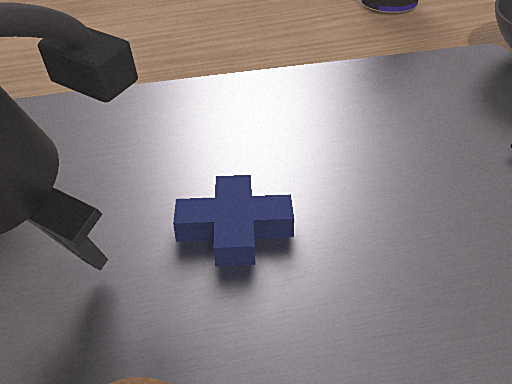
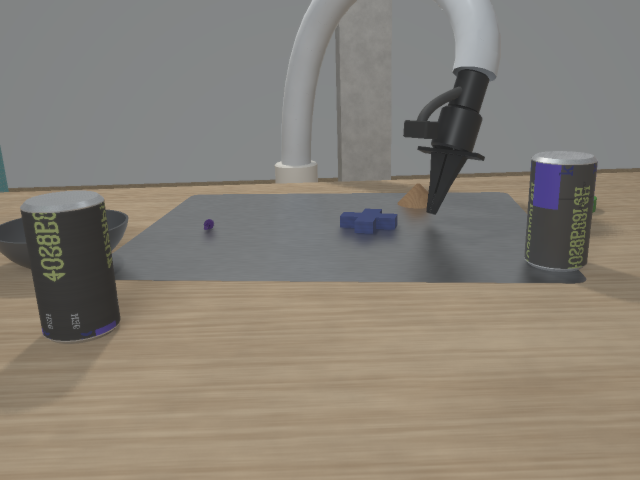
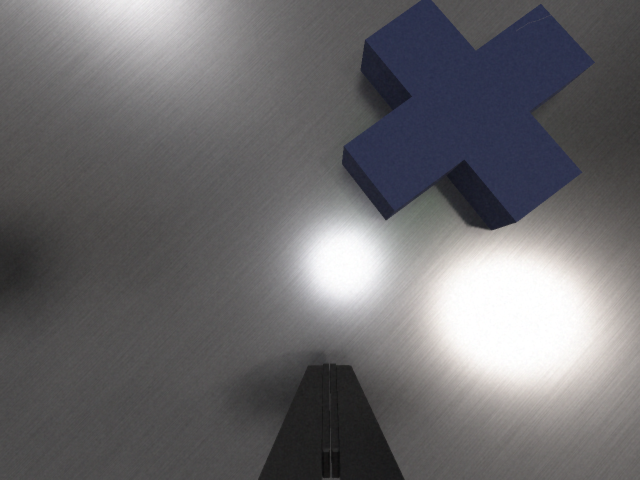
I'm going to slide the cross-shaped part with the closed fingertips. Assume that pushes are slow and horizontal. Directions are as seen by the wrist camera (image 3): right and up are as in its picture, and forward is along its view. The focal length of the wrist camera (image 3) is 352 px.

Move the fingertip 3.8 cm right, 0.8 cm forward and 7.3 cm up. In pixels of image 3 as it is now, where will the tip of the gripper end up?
(448, 134)

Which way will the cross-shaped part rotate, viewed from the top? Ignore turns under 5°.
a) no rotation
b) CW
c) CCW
b
